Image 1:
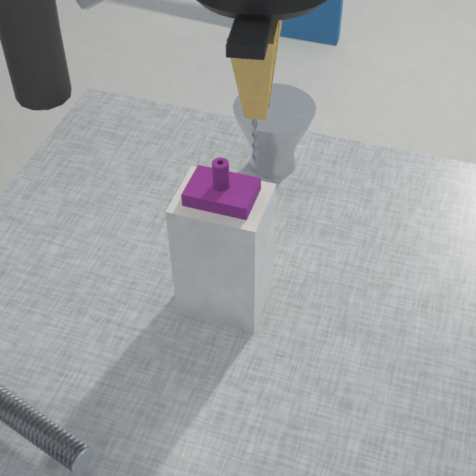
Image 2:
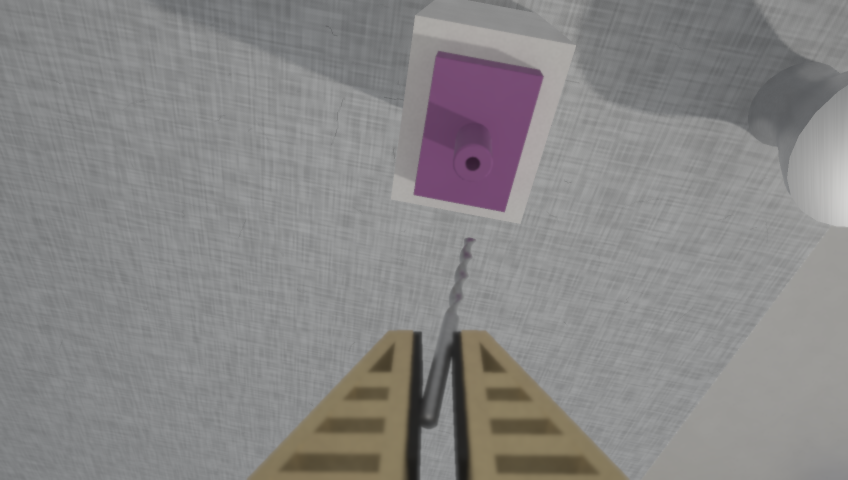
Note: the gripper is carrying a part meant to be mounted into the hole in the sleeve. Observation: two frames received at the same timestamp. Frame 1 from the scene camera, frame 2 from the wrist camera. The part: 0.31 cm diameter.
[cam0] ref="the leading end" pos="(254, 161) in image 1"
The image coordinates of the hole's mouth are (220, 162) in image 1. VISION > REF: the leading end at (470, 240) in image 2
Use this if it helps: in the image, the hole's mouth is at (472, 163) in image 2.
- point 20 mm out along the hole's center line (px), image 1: (219, 132)
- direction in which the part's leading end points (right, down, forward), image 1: [0.02, 0.62, 0.79]
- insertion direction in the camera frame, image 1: [0.01, 0.70, 0.72]
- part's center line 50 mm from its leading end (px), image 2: (431, 405)
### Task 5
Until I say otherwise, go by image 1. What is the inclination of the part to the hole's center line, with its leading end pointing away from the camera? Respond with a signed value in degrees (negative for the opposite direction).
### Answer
6
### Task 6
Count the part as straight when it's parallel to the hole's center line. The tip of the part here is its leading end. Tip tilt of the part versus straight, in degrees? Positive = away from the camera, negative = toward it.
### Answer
+6°
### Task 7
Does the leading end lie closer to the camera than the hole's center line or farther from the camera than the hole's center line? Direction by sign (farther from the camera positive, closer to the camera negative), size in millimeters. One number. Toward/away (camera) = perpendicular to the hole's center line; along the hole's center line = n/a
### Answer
-2.7
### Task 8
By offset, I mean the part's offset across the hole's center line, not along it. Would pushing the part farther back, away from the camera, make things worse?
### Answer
No
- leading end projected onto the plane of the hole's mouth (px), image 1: (254, 165)
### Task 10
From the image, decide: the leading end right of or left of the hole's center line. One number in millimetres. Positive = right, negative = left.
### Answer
18.5
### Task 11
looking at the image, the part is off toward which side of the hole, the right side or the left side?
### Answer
the right side
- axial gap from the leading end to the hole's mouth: 3.0 mm
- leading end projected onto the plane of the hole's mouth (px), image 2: (470, 233)
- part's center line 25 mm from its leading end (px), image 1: (254, 126)
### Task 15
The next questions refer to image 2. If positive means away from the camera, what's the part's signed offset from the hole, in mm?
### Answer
+18.7 mm
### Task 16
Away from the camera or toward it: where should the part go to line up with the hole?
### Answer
Toward it
